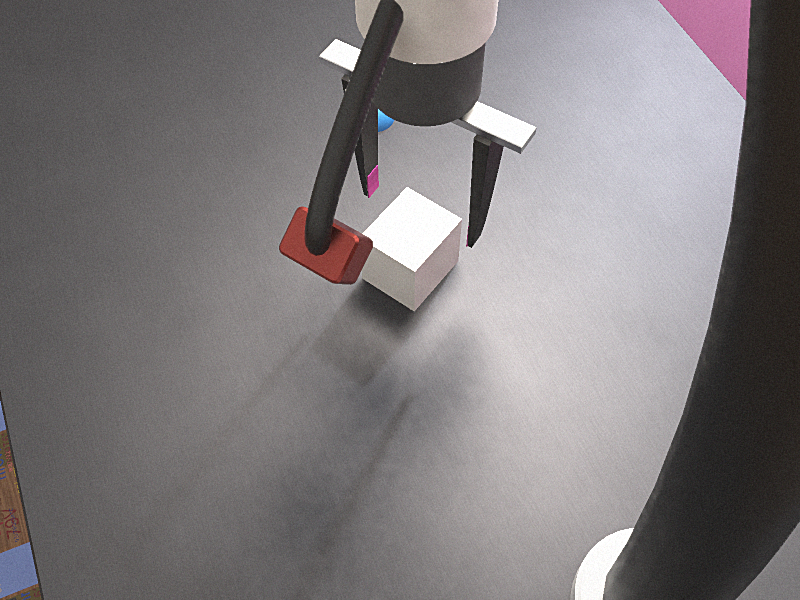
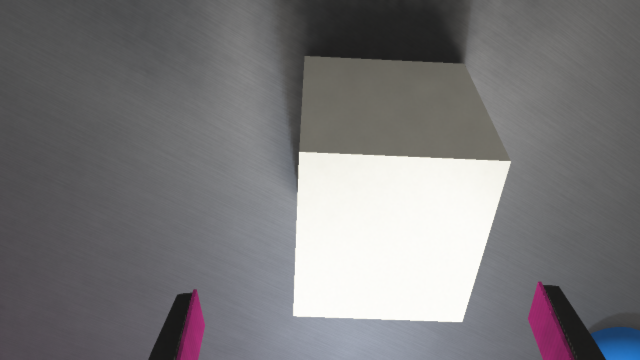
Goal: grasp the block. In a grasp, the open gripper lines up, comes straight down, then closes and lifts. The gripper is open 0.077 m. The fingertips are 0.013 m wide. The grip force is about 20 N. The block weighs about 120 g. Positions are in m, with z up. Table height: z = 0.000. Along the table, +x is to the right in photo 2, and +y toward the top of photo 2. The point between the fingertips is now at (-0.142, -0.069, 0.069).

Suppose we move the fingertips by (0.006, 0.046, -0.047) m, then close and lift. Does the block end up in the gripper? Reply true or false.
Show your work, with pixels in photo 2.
Open fingertips: (234, 42) and (541, 32)
Their height above the table: 0.022 m
Way in: clear.
Between the pads: nothing. They close 0.008 m to the side of it.
Answer: false

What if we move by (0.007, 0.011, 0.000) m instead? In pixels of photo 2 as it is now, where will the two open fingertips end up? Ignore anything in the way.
(228, 274) and (576, 267)

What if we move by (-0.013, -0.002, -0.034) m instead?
(176, 219) and (448, 212)

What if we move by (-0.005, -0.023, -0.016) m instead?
(204, 318) and (480, 312)
